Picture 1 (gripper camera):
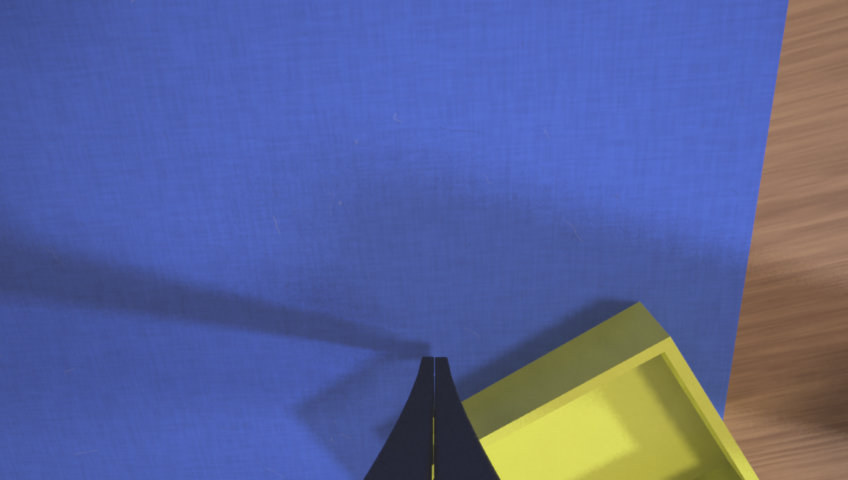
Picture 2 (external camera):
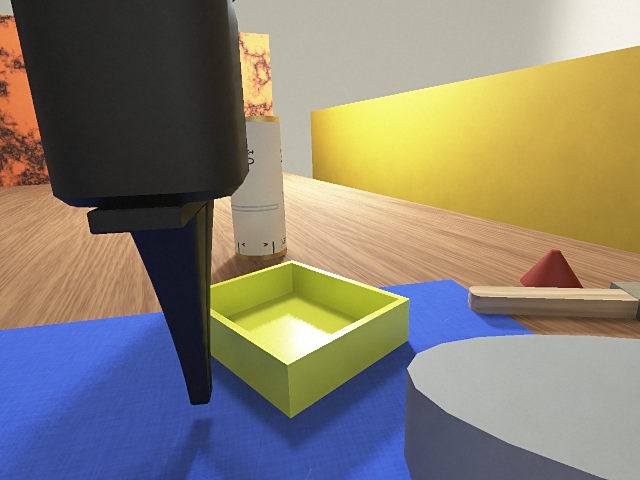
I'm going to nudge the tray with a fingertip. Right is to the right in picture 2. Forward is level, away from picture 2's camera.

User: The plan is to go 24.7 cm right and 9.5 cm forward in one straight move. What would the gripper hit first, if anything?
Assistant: The tray
